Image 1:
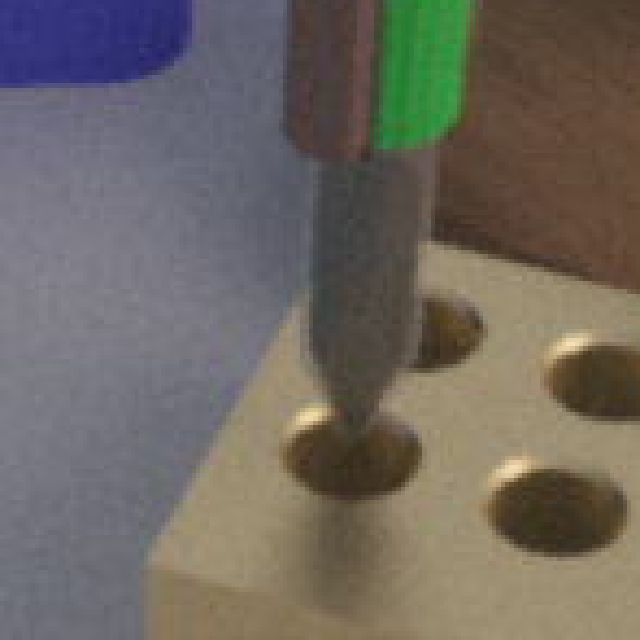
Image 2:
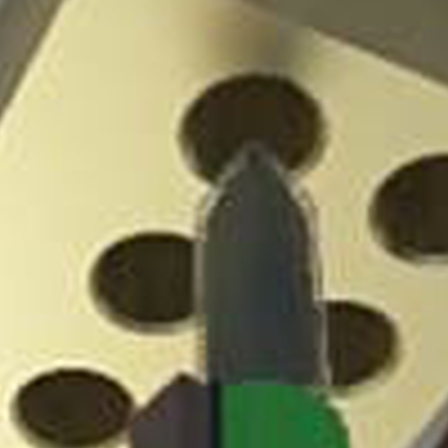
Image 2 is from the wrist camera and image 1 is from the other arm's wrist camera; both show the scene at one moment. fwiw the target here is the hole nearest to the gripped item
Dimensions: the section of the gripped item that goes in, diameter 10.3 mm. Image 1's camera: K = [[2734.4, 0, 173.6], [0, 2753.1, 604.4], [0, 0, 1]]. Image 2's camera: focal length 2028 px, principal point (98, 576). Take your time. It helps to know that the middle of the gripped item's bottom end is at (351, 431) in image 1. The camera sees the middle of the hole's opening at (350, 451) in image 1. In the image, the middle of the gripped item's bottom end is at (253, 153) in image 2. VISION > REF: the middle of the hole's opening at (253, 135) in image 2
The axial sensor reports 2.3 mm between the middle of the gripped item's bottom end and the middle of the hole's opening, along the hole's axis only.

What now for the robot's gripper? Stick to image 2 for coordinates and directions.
It's lined up and straight, so slide it straight in.
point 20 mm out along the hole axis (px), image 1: (364, 270)
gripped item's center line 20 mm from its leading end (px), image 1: (366, 247)
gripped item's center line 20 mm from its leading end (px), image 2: (259, 312)
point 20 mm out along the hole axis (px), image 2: (258, 292)
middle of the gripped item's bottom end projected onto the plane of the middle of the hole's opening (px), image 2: (253, 135)
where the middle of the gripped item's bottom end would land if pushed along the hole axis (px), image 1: (350, 451)
